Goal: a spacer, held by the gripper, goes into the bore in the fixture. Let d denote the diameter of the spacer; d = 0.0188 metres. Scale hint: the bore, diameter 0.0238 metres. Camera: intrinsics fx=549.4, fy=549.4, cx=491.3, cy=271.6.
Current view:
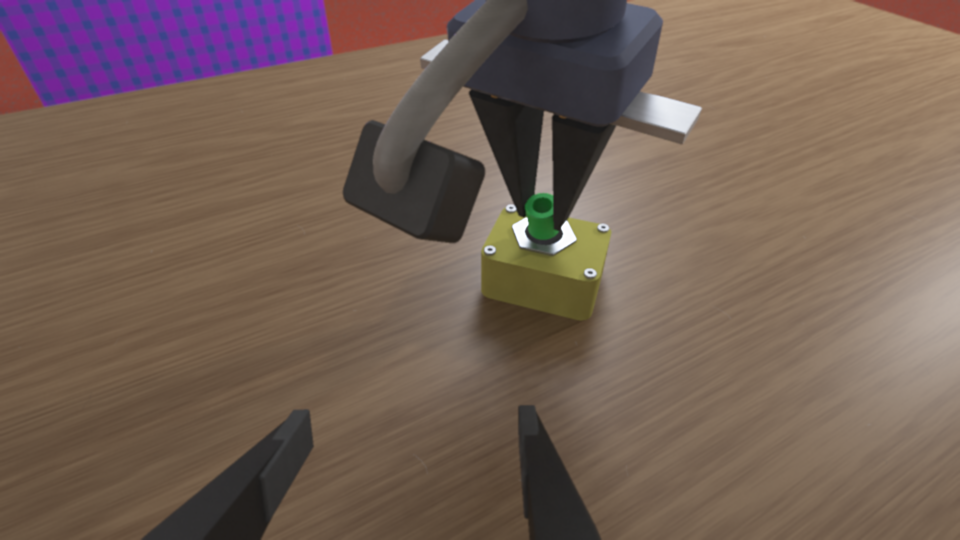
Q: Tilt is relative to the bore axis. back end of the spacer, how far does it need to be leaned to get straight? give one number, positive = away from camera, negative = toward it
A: +16°
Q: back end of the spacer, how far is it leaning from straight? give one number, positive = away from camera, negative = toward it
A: -16°
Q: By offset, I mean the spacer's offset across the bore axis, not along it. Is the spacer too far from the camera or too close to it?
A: Too close to the camera, by 2.5 mm.
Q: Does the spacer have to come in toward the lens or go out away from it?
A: out
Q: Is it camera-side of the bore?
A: Yes.
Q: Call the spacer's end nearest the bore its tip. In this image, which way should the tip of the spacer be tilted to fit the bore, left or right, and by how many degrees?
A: Left, 6 degrees
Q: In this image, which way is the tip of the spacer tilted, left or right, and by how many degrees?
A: Right, 6 degrees
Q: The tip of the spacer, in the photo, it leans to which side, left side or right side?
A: right
